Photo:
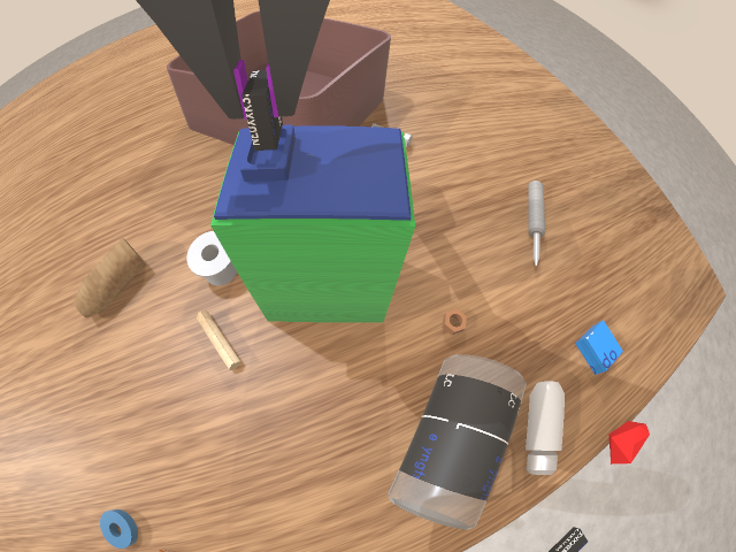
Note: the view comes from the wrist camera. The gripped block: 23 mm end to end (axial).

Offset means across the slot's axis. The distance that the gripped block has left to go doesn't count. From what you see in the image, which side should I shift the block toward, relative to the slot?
The left

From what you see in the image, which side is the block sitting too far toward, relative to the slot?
The right

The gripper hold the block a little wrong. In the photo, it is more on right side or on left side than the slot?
Right side
